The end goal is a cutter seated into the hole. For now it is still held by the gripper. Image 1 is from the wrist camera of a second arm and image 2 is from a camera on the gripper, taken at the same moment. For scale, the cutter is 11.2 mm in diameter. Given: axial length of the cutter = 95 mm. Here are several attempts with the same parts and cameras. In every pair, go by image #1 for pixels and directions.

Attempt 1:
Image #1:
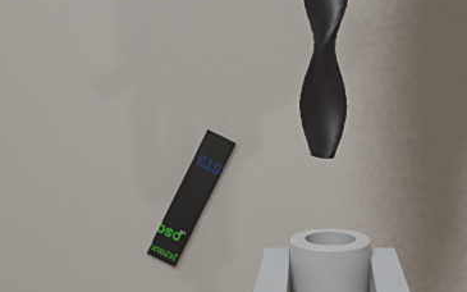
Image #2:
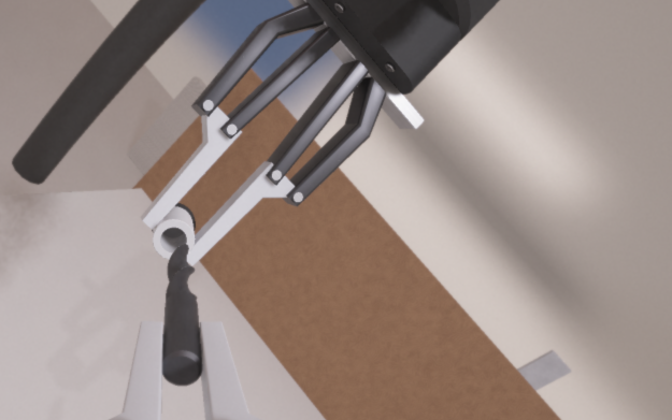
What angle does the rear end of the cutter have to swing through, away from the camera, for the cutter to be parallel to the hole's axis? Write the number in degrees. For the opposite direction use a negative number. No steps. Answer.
-0.7
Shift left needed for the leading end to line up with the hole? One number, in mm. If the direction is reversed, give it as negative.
-2.3
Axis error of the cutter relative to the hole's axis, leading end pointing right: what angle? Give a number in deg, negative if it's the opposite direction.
-0.7
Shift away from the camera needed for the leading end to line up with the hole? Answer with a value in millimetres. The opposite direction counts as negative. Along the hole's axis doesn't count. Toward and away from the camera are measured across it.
2.0
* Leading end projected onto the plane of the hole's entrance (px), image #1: (321, 240)
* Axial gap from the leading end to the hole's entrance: 20.7 mm

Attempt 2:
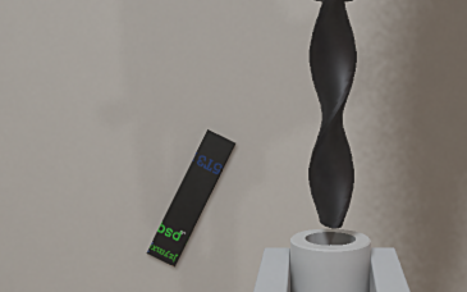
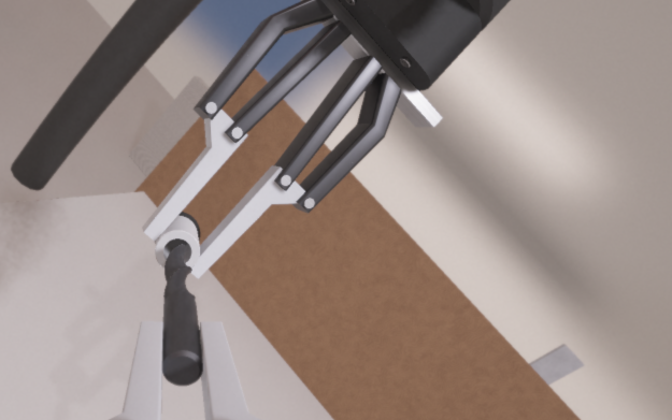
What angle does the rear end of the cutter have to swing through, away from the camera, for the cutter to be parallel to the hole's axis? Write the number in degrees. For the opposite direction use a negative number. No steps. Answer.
0.0
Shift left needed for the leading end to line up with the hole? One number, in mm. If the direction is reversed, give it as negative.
0.0
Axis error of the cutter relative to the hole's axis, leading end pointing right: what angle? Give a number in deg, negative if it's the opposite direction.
0.0
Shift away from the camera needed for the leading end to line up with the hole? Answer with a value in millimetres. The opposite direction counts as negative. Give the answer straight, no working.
0.0
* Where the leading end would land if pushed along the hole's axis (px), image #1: (330, 238)
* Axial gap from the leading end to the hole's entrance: 3.9 mm

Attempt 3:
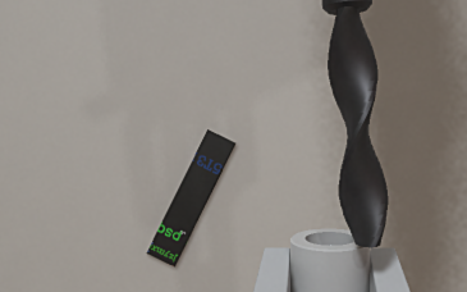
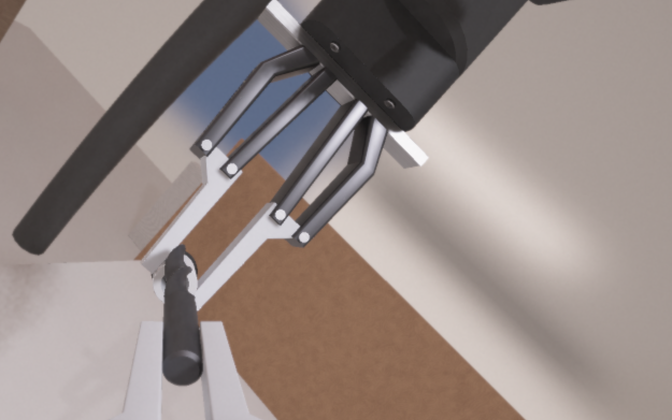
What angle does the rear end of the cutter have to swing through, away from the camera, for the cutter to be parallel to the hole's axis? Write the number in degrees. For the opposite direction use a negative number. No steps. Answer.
-6.1
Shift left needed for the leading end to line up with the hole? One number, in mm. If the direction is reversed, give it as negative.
8.7
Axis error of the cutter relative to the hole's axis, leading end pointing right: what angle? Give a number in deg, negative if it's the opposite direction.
5.9
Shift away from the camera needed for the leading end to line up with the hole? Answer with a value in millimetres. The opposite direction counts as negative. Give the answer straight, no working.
10.1
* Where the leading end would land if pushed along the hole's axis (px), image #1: (367, 251)
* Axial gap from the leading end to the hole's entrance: 1.8 mm

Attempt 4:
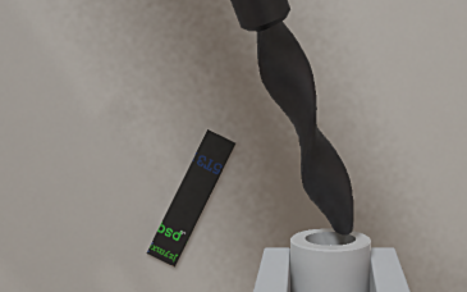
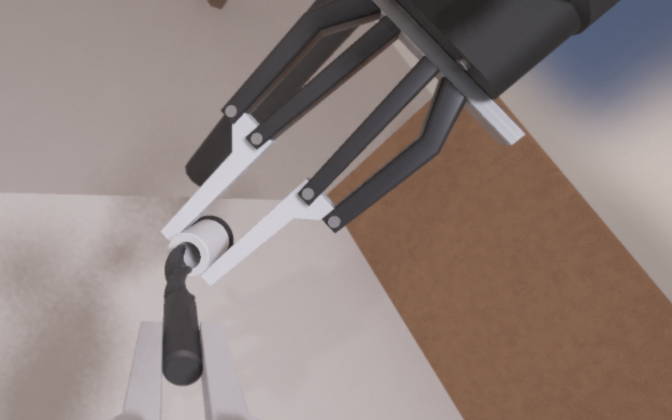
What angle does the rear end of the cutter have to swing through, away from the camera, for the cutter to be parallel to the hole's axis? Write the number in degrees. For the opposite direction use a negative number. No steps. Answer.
18.3
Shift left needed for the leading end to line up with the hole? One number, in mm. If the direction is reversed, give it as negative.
2.8
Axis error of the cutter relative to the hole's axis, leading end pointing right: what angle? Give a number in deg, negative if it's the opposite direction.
18.3
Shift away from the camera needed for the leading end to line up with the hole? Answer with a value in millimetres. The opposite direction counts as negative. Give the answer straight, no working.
-1.8
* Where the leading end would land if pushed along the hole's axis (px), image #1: (341, 236)
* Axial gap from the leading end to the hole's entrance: 3.2 mm
